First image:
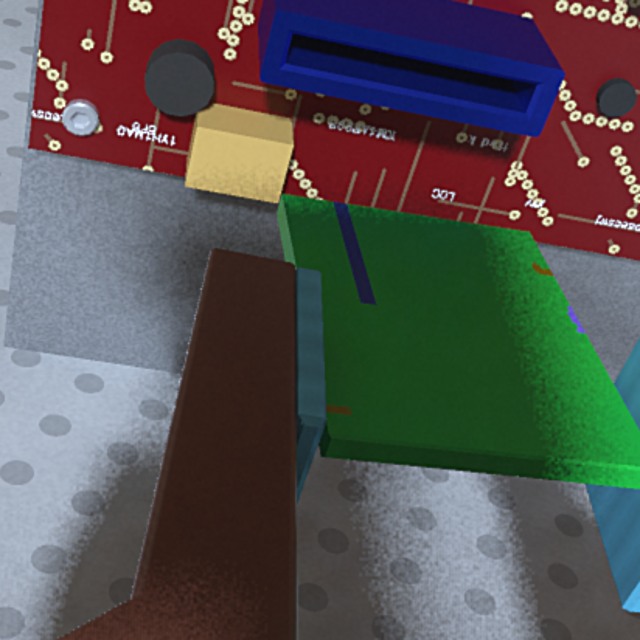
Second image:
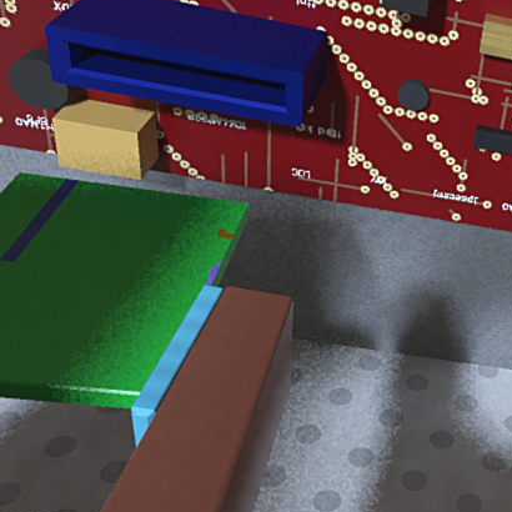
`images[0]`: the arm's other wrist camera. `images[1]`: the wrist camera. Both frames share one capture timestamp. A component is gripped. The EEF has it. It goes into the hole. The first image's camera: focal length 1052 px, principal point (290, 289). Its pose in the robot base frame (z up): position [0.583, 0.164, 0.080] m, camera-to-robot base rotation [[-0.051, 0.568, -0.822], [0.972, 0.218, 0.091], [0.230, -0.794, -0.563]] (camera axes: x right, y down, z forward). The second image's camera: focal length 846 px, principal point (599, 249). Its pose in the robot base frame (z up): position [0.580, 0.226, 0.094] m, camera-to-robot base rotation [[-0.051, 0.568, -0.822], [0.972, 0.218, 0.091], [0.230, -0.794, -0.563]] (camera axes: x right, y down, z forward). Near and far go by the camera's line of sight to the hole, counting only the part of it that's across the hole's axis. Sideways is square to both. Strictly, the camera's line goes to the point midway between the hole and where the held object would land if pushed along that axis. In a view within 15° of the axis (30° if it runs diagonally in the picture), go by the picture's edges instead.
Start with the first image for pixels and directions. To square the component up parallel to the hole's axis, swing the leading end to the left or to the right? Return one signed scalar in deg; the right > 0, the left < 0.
4
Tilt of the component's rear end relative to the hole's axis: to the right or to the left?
right
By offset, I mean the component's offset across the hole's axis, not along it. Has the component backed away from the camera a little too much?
Yes
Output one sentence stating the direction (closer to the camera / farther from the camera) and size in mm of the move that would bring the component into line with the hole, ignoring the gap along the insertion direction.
Move it 7.3 mm closer to the camera.
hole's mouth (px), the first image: (413, 76)
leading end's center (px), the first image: (405, 221)
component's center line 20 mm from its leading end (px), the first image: (455, 355)
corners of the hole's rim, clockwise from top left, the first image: (292, 35), (538, 86), (526, 115), (285, 65)
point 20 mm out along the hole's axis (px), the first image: (445, 177)
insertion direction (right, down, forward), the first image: [-0.04, -0.59, 0.81]
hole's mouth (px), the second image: (178, 77)
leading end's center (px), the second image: (138, 194)
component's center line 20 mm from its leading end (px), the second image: (66, 302)
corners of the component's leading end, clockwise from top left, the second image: (20, 171), (248, 202), (248, 217), (23, 187)
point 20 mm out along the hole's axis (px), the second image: (107, 159)
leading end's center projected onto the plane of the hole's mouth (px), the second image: (181, 138)
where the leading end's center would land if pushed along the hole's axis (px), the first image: (388, 151)
